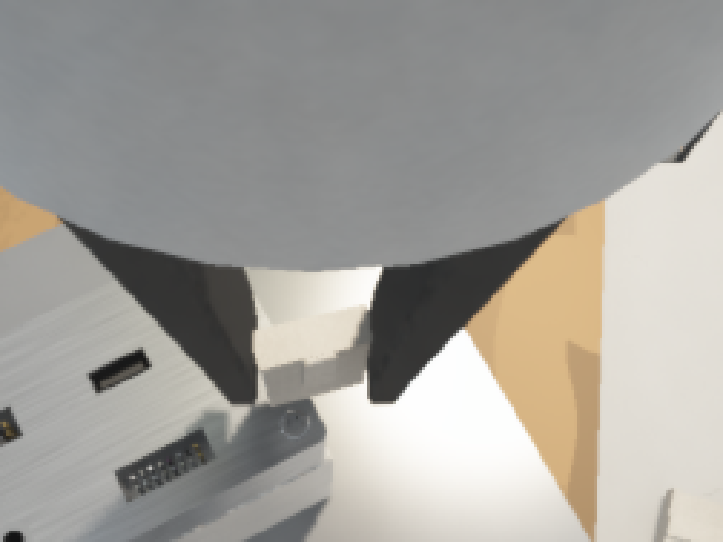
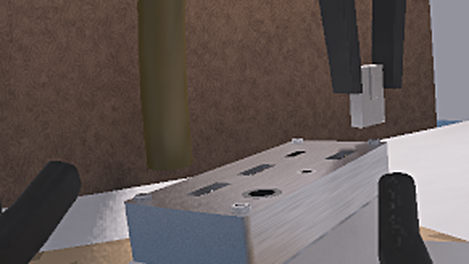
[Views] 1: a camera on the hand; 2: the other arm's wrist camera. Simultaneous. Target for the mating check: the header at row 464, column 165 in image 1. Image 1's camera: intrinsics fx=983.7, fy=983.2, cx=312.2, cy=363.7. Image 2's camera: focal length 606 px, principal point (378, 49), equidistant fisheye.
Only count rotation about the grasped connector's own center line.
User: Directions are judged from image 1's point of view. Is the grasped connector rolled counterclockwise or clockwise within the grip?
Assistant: counterclockwise
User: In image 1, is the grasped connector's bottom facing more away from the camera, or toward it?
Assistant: away
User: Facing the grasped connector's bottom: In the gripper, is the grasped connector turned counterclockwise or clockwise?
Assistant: clockwise
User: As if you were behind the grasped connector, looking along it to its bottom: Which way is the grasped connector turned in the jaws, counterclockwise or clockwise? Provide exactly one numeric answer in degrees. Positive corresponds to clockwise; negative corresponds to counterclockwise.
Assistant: -15
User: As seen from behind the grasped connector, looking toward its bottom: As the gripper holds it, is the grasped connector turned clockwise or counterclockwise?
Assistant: counterclockwise
